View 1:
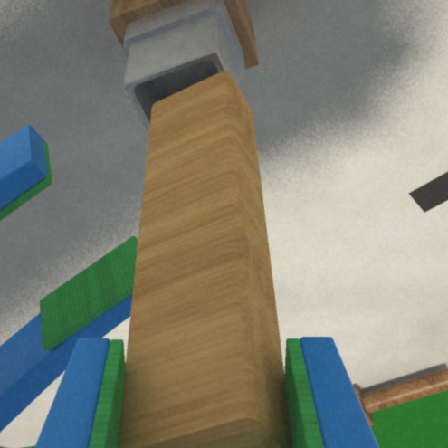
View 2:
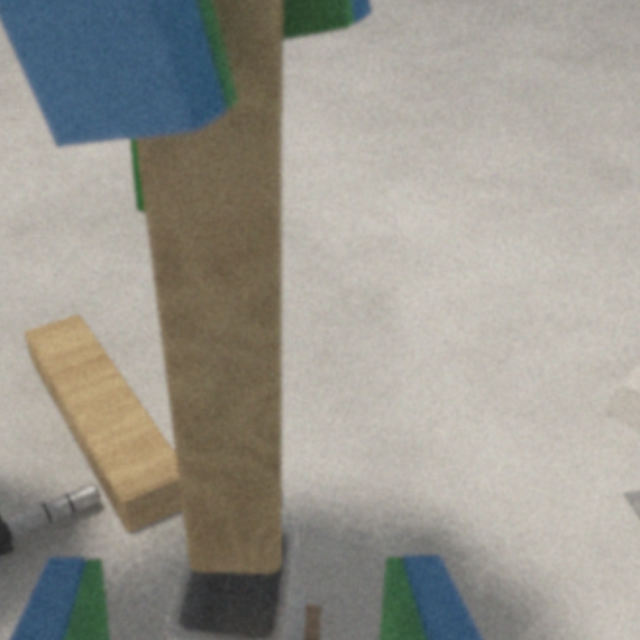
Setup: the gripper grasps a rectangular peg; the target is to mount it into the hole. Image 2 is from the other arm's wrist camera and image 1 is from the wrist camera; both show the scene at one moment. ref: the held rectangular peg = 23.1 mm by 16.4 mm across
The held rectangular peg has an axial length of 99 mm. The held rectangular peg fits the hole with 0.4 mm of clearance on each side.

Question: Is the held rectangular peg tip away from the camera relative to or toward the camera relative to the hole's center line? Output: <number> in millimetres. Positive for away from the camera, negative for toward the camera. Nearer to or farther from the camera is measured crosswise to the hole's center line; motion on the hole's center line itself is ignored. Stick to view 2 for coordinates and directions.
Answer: 6
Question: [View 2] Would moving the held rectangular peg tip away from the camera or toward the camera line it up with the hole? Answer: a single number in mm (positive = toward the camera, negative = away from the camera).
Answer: 6
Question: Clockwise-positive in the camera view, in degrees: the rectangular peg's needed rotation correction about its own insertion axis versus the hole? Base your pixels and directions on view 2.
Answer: 6°
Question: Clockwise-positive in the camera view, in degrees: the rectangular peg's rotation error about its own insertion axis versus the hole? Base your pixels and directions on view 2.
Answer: -6°
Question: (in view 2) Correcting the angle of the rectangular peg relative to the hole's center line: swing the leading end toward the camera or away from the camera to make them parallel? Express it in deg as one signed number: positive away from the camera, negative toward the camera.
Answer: 0
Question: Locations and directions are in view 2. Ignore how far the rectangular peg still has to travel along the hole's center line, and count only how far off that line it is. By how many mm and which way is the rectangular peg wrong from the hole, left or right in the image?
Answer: 1 mm right
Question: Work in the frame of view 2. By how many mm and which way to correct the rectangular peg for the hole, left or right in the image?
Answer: 1 mm left
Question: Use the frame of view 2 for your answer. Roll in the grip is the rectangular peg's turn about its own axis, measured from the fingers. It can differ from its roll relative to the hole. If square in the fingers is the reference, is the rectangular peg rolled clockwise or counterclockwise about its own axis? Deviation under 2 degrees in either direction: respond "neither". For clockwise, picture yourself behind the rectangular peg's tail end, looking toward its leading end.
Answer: Counterclockwise
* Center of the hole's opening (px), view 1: (183, 100)
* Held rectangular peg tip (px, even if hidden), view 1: (202, 109)
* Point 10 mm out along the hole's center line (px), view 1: (182, 119)
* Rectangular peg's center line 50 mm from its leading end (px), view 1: (203, 239)
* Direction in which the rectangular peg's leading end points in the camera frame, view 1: [0.01, -0.64, 0.77]
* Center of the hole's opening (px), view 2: (234, 576)
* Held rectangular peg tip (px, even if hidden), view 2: (237, 525)
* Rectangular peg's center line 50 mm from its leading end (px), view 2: (225, 305)
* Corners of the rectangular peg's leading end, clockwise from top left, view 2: (205, 483), (275, 484), (274, 571), (195, 569)
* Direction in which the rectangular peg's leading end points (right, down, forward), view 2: [0.04, 0.76, 0.65]
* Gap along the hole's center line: 8 mm
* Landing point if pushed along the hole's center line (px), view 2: (239, 552)
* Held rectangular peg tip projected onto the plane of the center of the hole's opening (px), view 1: (202, 93)
